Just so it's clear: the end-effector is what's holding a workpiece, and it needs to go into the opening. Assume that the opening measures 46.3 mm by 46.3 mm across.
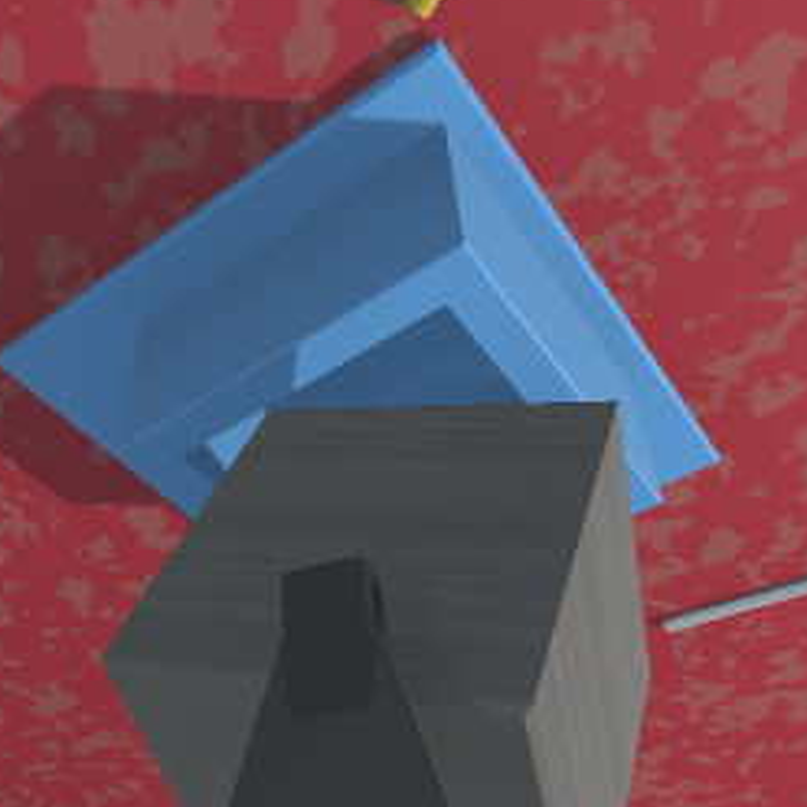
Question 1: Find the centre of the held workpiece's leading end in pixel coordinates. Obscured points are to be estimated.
(463,540)

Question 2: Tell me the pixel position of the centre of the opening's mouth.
(396,477)

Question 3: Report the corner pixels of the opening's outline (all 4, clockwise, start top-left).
(180,456), (446,303), (605,498), (359,605)

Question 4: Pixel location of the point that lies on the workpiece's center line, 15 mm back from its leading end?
(433,617)

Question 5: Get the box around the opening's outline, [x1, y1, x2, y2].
[180, 303, 605, 605]

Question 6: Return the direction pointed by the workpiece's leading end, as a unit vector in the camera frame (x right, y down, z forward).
[0.38, -0.63, 0.68]

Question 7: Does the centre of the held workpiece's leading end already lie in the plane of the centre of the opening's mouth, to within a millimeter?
No

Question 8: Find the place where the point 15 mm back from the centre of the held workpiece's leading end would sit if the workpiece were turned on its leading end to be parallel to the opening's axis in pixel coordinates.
(475,631)

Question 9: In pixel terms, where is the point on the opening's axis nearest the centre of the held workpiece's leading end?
(402,568)

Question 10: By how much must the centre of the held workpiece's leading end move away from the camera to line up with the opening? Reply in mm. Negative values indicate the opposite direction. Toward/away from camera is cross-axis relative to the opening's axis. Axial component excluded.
5

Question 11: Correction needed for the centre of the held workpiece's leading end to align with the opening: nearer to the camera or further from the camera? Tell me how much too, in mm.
Further, 5 mm

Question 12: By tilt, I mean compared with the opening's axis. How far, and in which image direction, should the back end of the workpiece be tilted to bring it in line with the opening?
20° to the right

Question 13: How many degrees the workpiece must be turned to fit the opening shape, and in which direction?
20° counterclockwise

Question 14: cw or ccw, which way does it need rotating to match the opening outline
ccw

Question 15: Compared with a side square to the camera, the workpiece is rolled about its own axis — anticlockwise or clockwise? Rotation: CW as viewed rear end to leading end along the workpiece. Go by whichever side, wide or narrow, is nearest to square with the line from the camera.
Anticlockwise

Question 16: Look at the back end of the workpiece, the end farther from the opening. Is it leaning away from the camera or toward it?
Toward it

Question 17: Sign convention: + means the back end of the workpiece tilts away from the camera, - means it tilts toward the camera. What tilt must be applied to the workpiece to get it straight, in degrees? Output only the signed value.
+9
